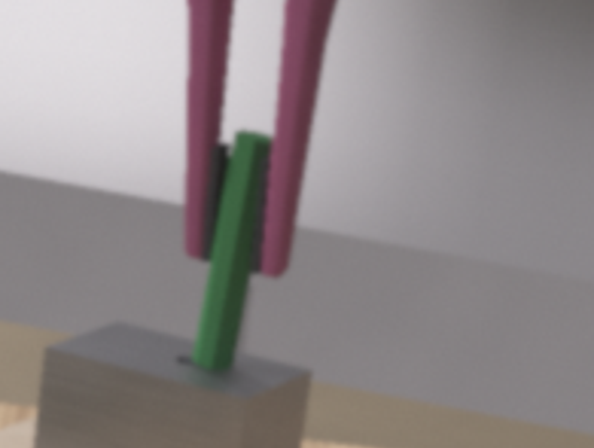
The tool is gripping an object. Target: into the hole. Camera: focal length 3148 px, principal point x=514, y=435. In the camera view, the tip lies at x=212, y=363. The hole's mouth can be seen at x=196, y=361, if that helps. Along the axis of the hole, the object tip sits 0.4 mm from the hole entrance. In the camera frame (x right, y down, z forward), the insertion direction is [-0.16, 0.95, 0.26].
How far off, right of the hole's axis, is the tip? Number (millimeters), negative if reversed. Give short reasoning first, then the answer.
Tip at x=212, y=363, hole at x=196, y=361
Gap along the axis ≈ 0.4 mm
Pushed straight in, it lands at x=212, y=365
Its miss has a component of 15.8 px right
Scale that way ≈ 4.57 px/mm
Offset = 15.8 / 4.57 = 3.5 mm
Answer: 3.5
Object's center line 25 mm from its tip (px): x=233, y=255
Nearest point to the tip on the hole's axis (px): x=197, y=360
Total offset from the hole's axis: 3.6 mm
